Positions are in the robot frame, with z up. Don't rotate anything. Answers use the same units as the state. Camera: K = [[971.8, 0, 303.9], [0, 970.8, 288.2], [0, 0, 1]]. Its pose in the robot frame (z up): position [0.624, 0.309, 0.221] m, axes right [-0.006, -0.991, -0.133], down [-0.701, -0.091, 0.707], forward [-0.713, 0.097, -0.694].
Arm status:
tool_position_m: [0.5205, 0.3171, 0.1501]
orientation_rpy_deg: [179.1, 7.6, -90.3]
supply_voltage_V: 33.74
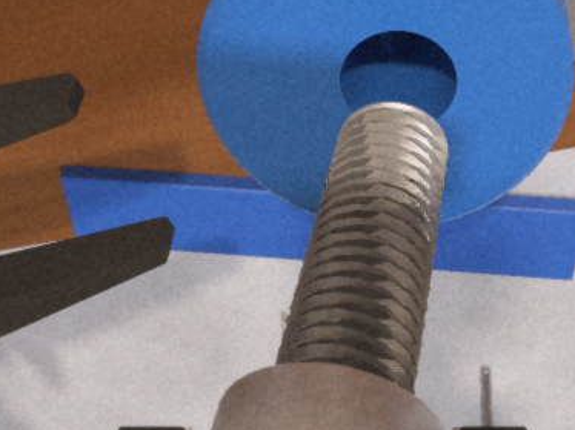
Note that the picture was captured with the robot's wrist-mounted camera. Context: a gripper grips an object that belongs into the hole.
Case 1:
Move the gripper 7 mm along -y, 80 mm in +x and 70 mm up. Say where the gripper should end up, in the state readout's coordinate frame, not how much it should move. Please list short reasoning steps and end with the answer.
Now at [0.5205, 0.3171, 0.1501]
Move by [0.0800, -0.0070, 0.0700]
x: 0.5205 + 0.0800 = 0.6005
y: 0.3171 - 0.0070 = 0.3101
z: 0.1501 + 0.0700 = 0.2201
So: [0.6005, 0.3101, 0.2201]
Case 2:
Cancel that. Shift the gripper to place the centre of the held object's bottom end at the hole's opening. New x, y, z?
[0.5264, 0.3173, 0.1396]
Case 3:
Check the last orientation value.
[179.1, 7.6, -90.3]
